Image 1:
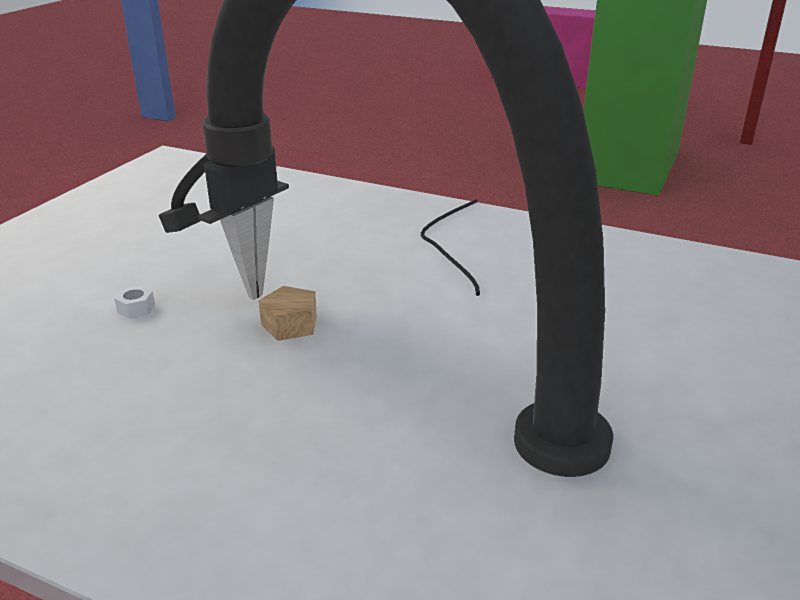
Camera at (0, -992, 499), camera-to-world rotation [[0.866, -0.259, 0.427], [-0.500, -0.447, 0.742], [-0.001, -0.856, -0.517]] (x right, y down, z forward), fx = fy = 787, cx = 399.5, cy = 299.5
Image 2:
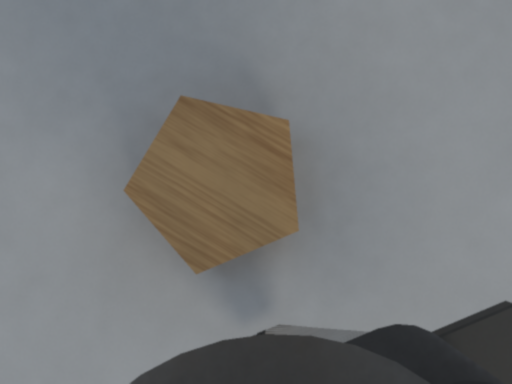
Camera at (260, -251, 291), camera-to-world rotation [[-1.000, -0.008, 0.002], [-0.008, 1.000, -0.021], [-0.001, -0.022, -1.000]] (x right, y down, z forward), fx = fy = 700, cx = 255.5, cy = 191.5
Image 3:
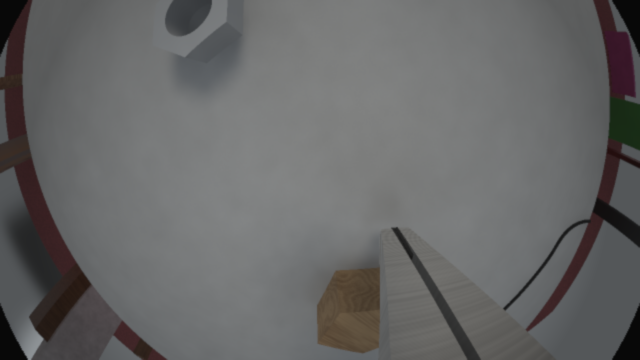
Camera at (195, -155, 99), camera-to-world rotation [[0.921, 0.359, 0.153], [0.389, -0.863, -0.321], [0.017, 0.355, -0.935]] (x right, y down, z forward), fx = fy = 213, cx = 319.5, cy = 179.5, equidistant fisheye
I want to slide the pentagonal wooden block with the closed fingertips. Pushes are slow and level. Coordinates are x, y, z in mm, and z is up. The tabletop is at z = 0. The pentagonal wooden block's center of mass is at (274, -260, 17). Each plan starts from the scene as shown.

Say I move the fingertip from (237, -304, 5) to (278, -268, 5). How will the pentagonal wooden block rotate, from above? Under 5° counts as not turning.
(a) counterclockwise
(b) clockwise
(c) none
a

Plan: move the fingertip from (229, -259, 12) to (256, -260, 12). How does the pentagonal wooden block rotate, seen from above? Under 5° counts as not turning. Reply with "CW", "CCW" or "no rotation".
no rotation

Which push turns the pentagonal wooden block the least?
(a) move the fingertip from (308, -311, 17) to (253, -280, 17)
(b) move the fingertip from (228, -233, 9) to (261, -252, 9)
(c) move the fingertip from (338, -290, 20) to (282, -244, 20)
(b)
